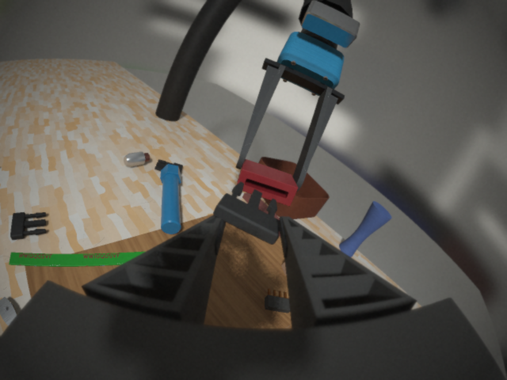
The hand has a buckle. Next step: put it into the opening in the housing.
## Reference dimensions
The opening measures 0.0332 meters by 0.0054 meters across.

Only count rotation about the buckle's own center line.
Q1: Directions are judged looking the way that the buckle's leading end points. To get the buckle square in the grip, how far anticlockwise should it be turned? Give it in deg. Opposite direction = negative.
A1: 24
